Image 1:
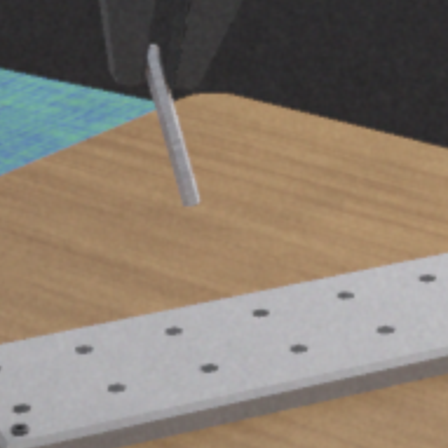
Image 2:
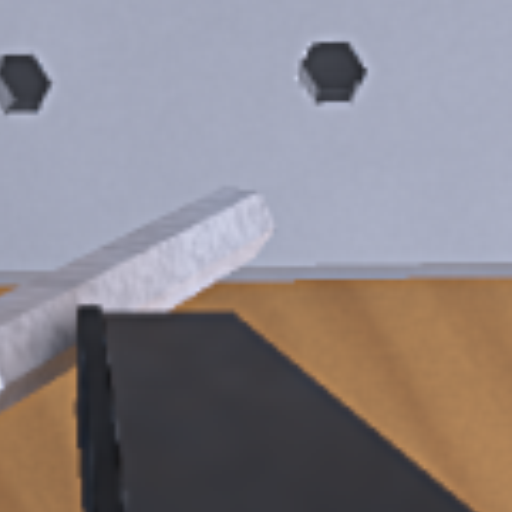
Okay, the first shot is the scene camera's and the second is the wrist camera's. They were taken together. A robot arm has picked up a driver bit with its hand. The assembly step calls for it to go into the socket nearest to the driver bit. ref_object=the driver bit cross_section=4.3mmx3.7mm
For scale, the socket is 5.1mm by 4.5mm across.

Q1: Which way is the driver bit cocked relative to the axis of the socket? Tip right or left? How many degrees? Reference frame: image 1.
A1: right, 13°
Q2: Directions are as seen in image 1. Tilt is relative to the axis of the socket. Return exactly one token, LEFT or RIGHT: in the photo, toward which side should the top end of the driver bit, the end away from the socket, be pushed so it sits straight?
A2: RIGHT
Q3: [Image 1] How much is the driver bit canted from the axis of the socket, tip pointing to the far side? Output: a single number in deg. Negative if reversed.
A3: -1
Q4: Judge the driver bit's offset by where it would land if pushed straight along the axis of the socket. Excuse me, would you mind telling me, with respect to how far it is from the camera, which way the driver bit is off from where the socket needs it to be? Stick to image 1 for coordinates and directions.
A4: Too near the camera
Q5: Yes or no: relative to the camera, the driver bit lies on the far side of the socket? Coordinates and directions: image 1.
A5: No
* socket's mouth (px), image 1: (208, 368)
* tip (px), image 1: (191, 203)
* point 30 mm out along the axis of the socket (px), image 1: (204, 252)
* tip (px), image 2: (240, 221)
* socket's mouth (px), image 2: (330, 73)
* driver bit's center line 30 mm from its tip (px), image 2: (36, 333)
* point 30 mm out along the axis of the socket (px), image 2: (304, 165)
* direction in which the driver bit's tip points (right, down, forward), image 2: [0.37, -0.19, 0.91]
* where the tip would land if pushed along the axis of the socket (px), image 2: (294, 75)
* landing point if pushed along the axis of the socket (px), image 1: (198, 370)
